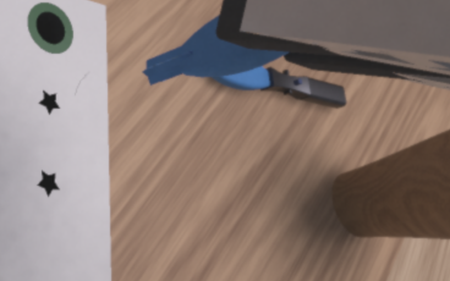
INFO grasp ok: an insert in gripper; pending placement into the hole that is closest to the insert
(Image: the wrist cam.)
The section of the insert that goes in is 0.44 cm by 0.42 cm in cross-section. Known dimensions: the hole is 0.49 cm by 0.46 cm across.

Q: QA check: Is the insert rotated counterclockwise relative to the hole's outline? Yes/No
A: No

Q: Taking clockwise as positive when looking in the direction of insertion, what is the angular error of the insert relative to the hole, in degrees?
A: 9°

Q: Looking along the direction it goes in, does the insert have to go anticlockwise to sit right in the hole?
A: Yes

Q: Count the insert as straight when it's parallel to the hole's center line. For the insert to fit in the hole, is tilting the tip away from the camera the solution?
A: Yes

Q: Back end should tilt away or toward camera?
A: toward

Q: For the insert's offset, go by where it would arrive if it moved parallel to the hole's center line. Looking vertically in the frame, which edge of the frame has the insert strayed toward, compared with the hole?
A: The bottom edge

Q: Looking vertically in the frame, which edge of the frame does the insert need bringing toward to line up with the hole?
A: The top edge

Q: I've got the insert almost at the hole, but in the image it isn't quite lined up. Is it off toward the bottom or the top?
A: bottom

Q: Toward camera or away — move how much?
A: 2.4 mm toward the camera.

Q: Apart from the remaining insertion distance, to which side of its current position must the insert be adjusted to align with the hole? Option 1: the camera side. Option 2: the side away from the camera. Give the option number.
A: 1

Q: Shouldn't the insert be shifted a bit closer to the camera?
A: Yes

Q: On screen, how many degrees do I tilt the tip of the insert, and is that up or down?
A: 2°, down

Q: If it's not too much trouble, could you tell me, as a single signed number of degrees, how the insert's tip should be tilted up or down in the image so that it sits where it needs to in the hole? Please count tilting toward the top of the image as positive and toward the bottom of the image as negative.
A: -2°
